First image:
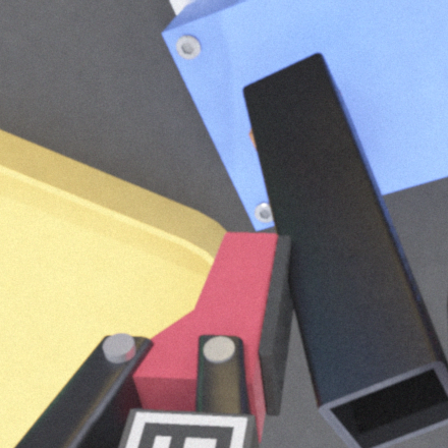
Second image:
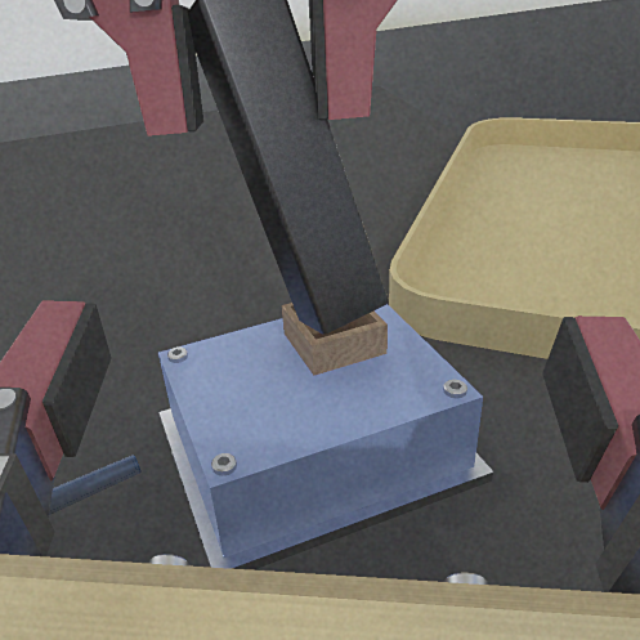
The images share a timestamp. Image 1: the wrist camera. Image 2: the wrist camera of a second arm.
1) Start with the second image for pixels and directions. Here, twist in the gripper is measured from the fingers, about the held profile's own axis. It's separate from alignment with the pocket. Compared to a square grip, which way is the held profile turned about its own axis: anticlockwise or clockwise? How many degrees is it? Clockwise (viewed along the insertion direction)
19° anticlockwise

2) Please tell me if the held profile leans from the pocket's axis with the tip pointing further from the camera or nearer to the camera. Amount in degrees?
13° nearer

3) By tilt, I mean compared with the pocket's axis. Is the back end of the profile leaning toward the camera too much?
No

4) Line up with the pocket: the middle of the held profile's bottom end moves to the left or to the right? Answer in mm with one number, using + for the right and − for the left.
-2.8

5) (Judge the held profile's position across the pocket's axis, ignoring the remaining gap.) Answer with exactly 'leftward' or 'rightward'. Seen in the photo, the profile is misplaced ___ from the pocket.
rightward

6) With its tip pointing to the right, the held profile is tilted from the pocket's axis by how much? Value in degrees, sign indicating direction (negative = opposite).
17

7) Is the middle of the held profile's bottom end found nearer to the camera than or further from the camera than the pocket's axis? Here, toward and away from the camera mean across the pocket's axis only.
Nearer

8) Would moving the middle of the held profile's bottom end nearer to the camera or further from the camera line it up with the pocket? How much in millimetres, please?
23.1 mm further

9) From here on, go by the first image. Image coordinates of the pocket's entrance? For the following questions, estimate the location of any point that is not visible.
(309, 162)

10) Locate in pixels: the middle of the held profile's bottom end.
(297, 101)

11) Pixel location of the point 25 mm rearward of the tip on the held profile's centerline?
(319, 171)

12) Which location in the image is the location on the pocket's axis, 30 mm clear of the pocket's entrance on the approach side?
(298, 219)

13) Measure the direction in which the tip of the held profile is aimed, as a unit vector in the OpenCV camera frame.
[-0.20, -0.71, 0.67]

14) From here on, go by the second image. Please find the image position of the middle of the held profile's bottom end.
(342, 311)

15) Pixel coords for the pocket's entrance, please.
(332, 313)

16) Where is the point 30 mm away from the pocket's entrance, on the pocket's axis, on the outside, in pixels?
(329, 227)

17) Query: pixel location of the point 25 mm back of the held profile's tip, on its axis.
(311, 225)

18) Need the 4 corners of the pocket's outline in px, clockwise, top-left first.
(290, 306), (348, 290), (377, 321), (315, 339)

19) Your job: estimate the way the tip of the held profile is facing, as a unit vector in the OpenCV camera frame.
[0.36, 0.89, 0.29]

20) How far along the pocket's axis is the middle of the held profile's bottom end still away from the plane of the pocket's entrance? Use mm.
15.7 mm

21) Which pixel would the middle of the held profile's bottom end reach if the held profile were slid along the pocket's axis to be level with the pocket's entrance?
(343, 357)

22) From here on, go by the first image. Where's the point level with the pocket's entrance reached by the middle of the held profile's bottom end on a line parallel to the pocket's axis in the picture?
(303, 78)
